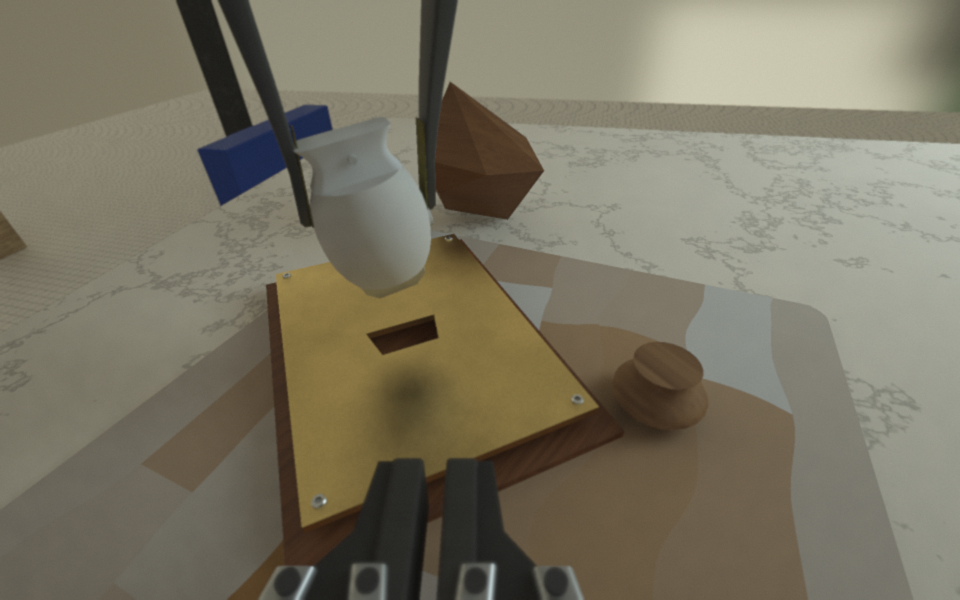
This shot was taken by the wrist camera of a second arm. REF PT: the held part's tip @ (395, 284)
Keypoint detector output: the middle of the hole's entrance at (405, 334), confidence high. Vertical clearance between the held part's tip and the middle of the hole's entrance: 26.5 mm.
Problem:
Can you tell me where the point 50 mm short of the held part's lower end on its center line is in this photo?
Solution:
(352, 165)

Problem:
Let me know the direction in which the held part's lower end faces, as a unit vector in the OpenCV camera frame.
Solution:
[0.15, 0.75, 0.64]

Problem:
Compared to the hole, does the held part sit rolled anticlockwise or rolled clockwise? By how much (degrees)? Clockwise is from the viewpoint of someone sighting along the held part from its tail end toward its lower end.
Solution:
0 degrees

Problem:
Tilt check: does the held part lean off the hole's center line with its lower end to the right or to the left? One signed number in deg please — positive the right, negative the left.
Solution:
8

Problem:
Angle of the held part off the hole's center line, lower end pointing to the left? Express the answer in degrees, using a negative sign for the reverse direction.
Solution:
-8

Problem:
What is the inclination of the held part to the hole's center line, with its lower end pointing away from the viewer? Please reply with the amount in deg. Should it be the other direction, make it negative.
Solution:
2

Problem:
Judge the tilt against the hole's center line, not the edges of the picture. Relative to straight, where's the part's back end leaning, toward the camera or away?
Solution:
It's leaning toward the camera.
